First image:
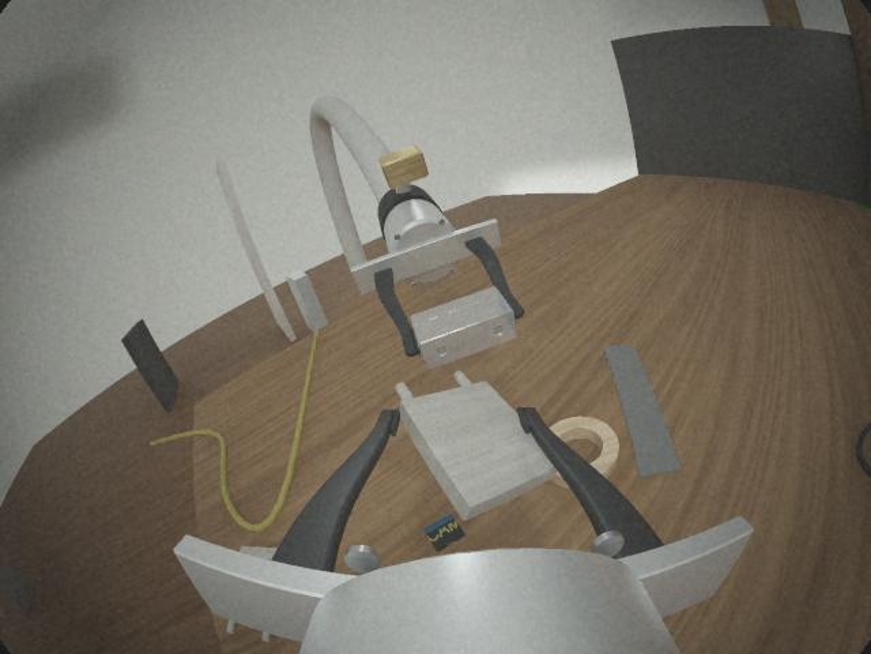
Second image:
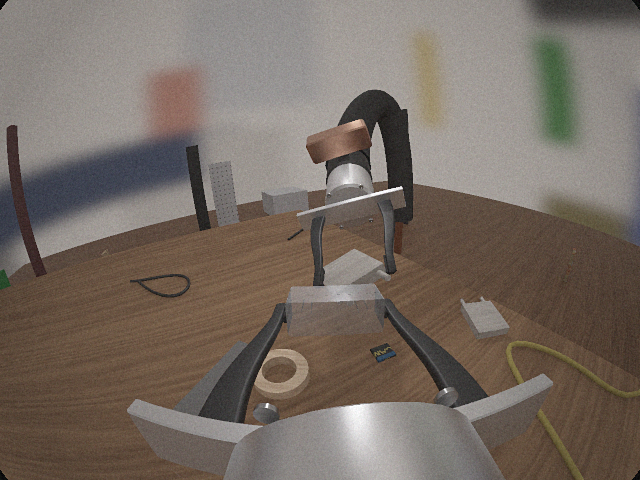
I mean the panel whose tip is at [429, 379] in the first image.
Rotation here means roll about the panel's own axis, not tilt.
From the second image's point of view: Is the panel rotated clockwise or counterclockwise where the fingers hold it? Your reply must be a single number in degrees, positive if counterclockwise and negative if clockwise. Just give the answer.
10.2
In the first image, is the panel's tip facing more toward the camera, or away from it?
away
